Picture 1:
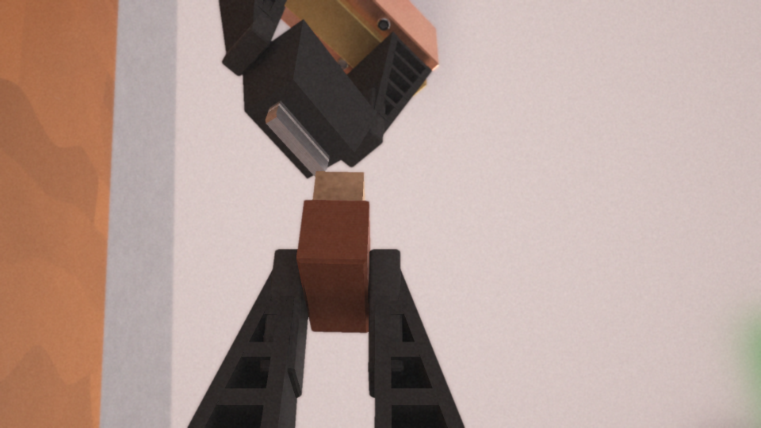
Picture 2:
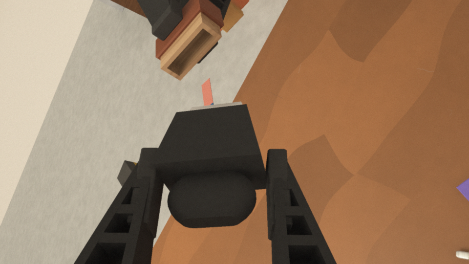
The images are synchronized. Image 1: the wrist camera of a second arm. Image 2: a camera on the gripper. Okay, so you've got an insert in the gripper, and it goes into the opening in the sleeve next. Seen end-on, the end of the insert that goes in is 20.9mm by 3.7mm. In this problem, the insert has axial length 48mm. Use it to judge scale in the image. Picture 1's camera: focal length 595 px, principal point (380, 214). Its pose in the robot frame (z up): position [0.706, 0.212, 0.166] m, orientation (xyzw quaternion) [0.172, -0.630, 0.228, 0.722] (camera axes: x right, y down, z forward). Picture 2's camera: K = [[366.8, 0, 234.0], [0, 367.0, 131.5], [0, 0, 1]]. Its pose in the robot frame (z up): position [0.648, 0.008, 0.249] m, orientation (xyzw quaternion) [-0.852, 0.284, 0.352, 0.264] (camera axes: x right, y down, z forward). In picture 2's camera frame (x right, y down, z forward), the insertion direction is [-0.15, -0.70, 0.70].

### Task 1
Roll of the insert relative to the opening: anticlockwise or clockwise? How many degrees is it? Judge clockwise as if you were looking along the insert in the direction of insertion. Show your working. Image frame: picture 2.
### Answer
Across its tip, its midline runs from (192, 110) to (241, 104)
Matched to the opening, that would run from (200, 118) to (234, 95)
So it's rolled about 35° clockwise
Answer: Clockwise, 35°
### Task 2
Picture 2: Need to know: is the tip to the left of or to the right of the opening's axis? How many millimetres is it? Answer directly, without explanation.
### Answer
Right, 7.4 mm
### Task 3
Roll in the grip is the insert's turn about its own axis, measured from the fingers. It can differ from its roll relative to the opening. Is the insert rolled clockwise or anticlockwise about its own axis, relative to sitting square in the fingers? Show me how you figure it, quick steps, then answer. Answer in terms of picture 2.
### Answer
Across its tip, its midline runs from (192, 110) to (241, 104)
Square in the fingers, that would run from (192, 107) to (242, 107)
So it's rolled about 11° anticlockwise
Answer: Anticlockwise
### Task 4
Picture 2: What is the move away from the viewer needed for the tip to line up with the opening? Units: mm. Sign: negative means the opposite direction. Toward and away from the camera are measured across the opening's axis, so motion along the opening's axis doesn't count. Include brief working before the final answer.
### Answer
Picture 2: tip at (217, 107), opening at (190, 53)
Picture 1: tip at (296, 148), opening at (343, 210)
Let g be the gap along the axis, d the offset away from picture 2's camera, and s the offset to the right in picture 2
s ≈ 7.4 mm
In picture 2 it looks 21.8 mm out along the axis: 0.54 g + 0.84 d - 0.04 s = 21.8
In picture 1 it looks 15.4 mm out along the axis: 0.79 g - 0.46 d + 0.4 s = 15.4
Solving: g = 22.6 mm, d = 11.8 mm
Answer: -11.8
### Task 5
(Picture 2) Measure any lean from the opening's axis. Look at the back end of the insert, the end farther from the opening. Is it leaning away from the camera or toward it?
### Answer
Away
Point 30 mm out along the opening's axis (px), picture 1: (350, 120)
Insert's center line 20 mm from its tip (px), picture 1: (306, 109)
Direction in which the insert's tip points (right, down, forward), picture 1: [-0.04, 0.64, -0.76]
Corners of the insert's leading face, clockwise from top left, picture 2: (191, 107), (240, 101), (242, 107), (194, 112)
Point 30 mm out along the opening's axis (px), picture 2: (196, 99)
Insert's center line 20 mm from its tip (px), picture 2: (214, 149)
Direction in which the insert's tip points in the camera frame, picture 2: [0.02, -0.80, 0.59]
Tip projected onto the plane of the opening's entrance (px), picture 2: (211, 73)
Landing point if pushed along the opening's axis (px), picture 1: (286, 216)
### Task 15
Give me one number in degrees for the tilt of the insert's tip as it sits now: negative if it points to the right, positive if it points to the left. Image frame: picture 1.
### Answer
+3°
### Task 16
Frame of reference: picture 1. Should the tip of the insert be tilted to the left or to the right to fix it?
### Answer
The tip should be tilted to the right.
